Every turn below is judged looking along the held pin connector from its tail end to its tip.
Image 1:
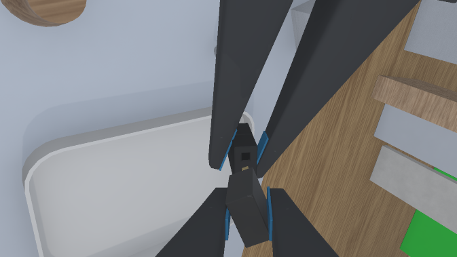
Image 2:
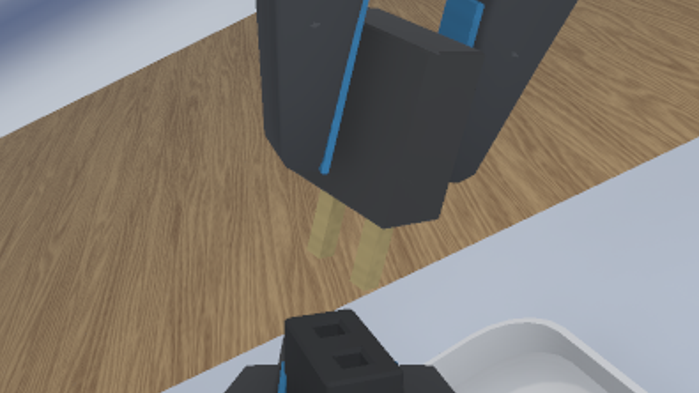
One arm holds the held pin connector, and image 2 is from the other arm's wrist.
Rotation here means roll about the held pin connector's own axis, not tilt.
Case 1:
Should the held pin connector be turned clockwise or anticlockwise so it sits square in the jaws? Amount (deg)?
Clockwise, 22°

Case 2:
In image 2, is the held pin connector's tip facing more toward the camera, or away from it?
Away

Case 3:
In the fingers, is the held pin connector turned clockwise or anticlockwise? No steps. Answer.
Anticlockwise
